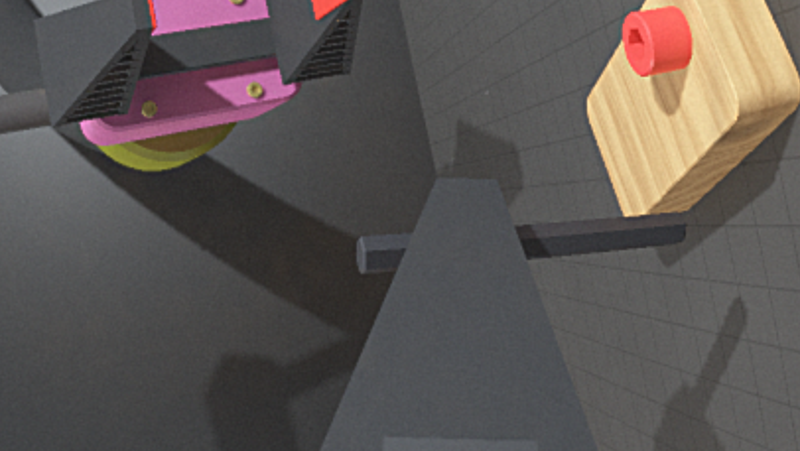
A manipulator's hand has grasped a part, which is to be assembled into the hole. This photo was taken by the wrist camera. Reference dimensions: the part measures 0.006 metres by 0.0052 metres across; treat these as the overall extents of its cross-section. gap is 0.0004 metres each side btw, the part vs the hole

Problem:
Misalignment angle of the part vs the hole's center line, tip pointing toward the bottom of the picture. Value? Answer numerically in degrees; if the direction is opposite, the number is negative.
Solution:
+9
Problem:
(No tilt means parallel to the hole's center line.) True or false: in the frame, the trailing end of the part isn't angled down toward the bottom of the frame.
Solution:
True
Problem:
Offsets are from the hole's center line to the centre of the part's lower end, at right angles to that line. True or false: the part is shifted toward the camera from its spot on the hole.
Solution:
True
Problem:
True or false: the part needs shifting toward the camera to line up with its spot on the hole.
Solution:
False
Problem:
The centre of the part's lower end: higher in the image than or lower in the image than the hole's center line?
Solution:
Lower
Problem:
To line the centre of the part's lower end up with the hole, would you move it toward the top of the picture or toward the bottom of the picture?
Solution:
Up
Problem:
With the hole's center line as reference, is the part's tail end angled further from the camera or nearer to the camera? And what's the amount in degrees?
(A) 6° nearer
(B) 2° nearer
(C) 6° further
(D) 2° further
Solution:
A
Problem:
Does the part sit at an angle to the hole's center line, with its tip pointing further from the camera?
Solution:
Yes
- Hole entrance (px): (636, 45)
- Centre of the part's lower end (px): (678, 227)
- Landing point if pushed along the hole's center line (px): (682, 226)
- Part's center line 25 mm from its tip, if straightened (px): (546, 264)
